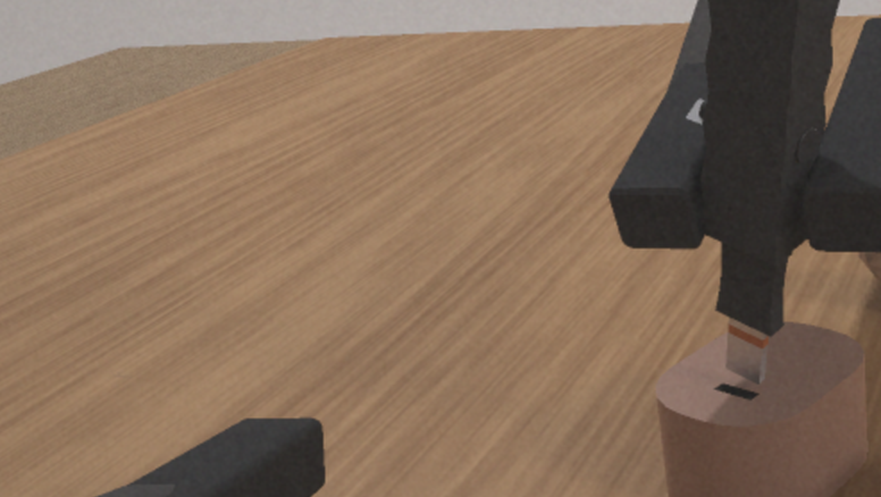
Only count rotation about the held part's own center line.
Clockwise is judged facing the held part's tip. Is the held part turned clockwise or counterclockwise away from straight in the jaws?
Counterclockwise

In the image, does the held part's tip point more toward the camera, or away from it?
Away

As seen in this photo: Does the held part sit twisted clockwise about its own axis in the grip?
Yes
